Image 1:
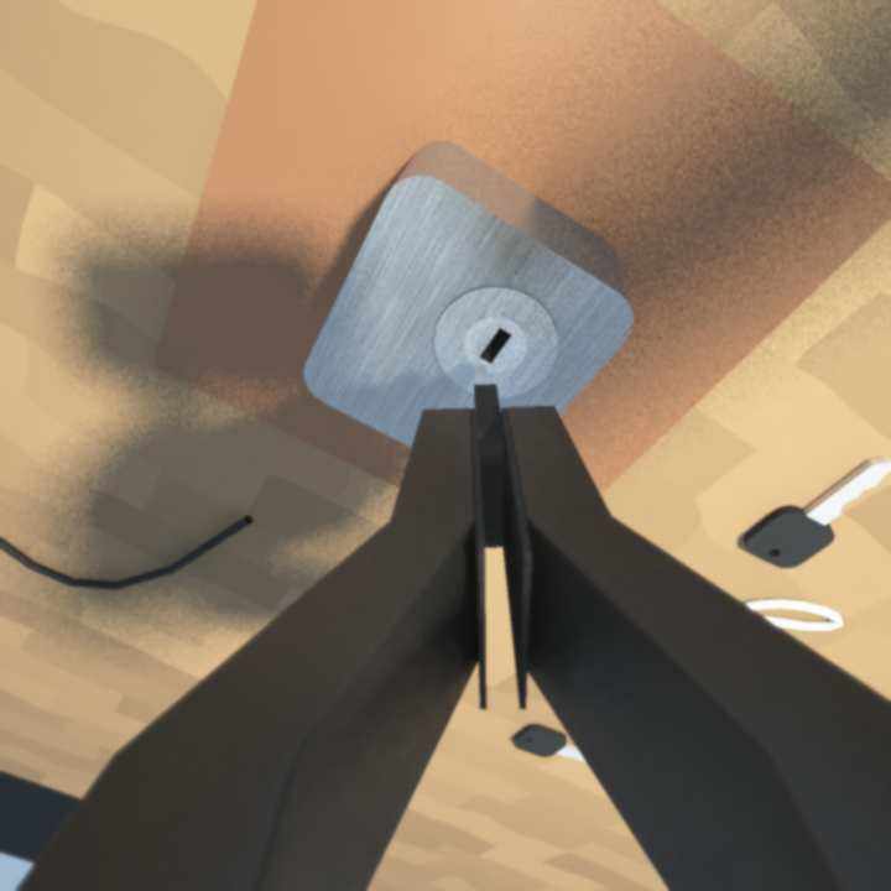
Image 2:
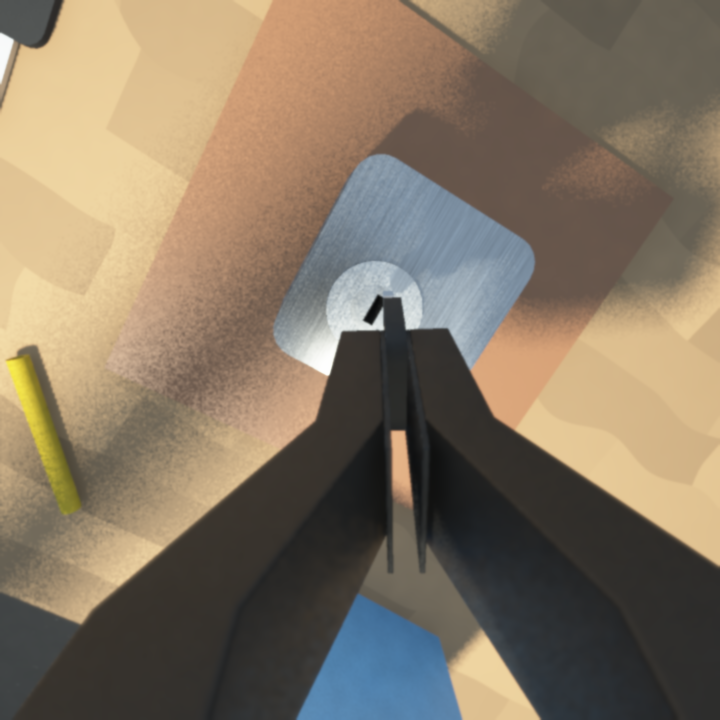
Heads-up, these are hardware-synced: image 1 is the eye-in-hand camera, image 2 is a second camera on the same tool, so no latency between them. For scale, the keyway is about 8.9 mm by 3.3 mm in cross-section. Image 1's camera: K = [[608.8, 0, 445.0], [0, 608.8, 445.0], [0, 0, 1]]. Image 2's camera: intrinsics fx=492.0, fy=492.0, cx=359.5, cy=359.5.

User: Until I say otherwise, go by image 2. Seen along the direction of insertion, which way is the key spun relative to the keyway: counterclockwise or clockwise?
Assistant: It's spun counterclockwise.
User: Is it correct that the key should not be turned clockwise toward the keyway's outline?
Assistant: No
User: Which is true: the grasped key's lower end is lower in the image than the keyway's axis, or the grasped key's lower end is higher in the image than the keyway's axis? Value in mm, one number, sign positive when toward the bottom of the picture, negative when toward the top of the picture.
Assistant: -5.1
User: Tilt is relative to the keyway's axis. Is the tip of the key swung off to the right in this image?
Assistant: Yes.
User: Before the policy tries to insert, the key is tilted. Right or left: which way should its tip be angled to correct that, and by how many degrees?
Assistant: Left, 5.9 degrees
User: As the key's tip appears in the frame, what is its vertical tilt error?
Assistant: Tip tilted up
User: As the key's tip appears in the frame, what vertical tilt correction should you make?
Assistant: Tip tilted down
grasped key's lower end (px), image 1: (480, 377)
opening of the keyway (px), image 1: (495, 346)
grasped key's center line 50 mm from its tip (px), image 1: (490, 496)
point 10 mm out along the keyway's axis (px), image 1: (492, 368)
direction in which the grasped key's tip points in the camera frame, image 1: [0.02, -0.46, 0.89]
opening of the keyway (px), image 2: (374, 310)
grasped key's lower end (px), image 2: (387, 295)
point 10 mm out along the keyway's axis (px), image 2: (379, 317)
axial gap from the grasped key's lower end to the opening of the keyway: 5.5 mm
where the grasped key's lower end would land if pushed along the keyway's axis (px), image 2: (385, 292)
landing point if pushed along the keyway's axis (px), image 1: (481, 365)
